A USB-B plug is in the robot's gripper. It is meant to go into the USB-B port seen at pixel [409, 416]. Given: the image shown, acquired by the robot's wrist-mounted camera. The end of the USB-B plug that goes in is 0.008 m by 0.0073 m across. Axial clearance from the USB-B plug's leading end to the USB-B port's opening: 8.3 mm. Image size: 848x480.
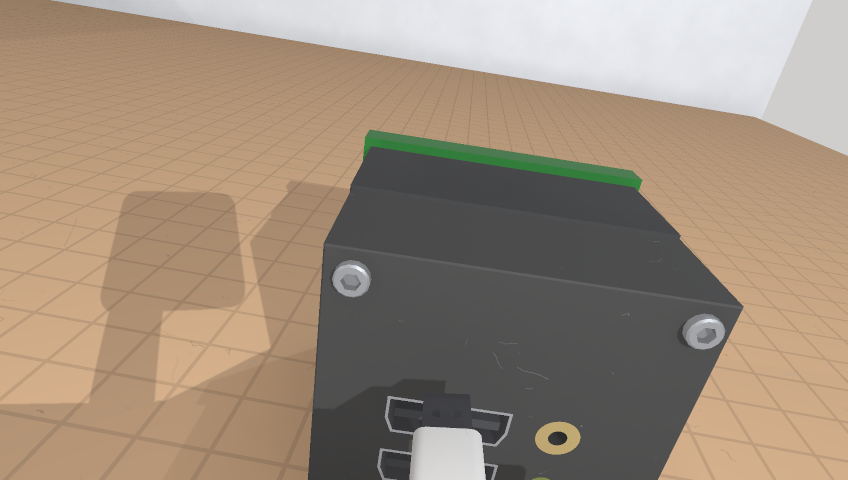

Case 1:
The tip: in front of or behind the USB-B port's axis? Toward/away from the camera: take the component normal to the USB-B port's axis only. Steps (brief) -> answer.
Tip at [446, 409], USB-B port at [409, 416]
Gap along the axis ≈ 8.3 mm
Pushed straight in, it lands at [446, 378]
Its miss has a component of 41.0 px toward the viewer
Scale that way ≈ 3.93 px/mm
Offset = 41.0 / 3.93 = 10.4 mm
Answer: In front
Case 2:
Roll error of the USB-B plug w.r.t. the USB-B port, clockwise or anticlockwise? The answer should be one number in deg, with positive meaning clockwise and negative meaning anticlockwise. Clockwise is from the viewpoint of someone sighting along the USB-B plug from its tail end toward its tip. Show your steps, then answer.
Across its tip, its midline runs from [423, 408] to [468, 411]
Matched to the USB-B port, that would run from [423, 406] to [468, 413]
So it's rolled about 7° anticlockwise
Answer: -7
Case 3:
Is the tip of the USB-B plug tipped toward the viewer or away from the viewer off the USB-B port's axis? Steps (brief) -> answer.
Tip at [446, 409]
10 mm back along its center line: [446, 450]
If it were straight, that would be at [445, 455]
The difference has a component of 5.1 px toward the viewer
At about 4.58 px/mm, that's 5.1 / 4.58 = 1.1 mm
Its tail end leans asin(1.1 / 10) = 6° that way, so its tip points away from the viewer
Answer: Away
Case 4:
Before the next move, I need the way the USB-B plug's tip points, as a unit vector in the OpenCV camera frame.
[0.04, -0.33, 0.94]
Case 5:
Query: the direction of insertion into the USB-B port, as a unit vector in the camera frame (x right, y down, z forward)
[0.05, -0.43, 0.90]
